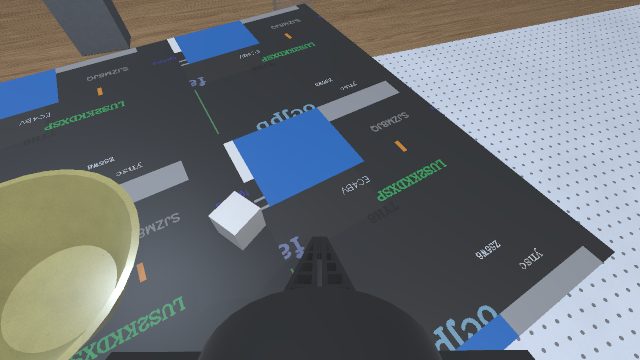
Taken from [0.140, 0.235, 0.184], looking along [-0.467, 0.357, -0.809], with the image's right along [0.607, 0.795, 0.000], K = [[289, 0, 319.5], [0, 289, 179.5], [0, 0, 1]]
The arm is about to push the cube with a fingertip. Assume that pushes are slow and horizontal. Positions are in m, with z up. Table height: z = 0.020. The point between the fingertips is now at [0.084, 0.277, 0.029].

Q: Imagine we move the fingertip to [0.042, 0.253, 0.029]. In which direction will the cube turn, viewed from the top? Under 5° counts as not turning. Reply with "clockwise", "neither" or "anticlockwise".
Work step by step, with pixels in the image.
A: The push goes from [319, 239] to [246, 211].
In the image, it goes mostly left.
The center of mass is at [238, 220].
The push's line passes above the center of mass.
Pushing left, above the center of mass, turns it counterclockwise.
Answer: anticlockwise
